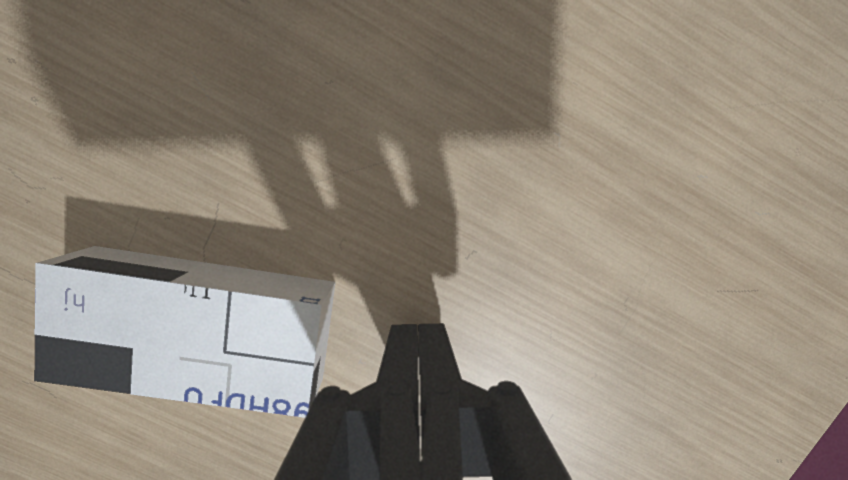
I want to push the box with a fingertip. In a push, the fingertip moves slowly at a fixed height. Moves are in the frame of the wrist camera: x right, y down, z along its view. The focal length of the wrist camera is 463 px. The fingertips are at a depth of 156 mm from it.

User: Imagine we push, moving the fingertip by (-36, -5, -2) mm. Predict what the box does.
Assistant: It slides along with almost no turn.
